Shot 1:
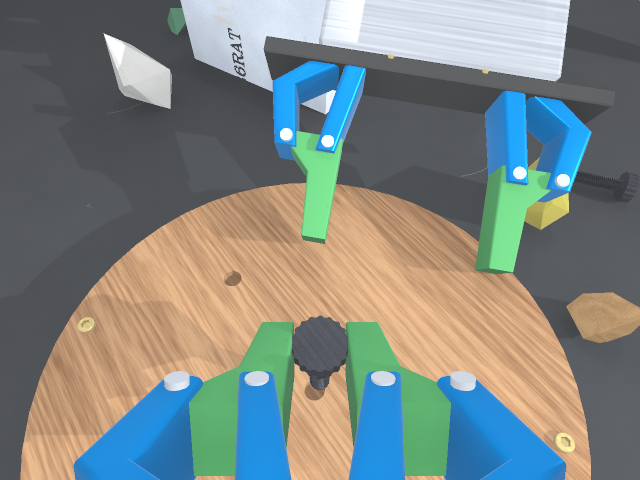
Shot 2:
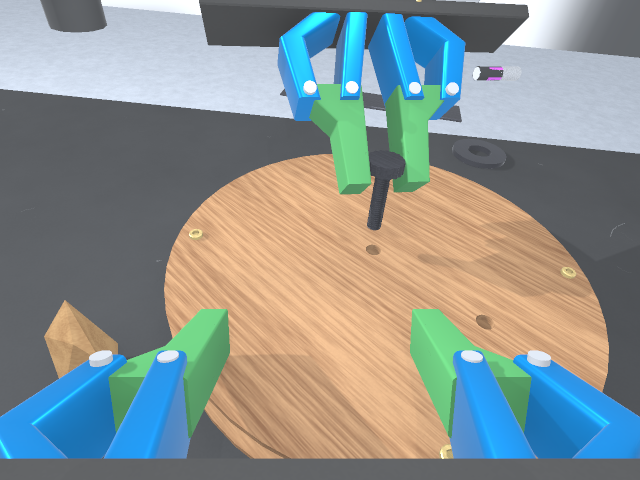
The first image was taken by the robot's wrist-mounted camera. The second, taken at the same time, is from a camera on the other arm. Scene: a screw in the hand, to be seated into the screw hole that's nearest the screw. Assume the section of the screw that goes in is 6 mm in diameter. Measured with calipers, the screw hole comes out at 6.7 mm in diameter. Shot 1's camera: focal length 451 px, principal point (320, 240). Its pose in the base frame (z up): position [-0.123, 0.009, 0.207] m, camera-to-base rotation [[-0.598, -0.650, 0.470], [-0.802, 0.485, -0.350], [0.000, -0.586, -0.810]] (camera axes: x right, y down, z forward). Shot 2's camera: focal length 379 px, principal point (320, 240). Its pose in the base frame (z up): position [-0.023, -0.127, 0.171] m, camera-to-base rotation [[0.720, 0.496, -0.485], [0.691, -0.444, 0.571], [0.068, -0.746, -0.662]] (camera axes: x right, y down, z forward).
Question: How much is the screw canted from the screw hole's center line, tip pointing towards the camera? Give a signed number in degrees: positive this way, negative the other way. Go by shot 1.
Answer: -2
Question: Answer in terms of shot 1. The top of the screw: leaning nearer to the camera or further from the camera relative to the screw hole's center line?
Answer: Nearer
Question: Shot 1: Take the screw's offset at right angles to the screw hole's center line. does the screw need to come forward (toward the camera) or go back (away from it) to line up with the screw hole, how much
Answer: back, 1.1 mm
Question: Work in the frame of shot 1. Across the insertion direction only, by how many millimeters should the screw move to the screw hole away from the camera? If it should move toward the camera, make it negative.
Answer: +1.1 mm
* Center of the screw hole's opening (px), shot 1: (314, 390)
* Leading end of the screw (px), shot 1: (319, 380)
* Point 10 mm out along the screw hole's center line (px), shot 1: (314, 379)
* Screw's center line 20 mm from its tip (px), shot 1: (319, 358)
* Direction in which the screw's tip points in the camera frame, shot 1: [0.00, 0.56, 0.83]
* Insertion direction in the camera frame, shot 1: [0.00, 0.59, 0.81]
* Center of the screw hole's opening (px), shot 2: (373, 249)
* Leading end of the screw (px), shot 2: (373, 226)
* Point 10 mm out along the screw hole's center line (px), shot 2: (377, 232)
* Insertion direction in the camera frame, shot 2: [-0.07, 0.75, 0.66]
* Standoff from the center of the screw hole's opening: 12.6 mm
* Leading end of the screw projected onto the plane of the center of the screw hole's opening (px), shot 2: (369, 248)
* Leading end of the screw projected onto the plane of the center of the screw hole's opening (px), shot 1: (319, 393)
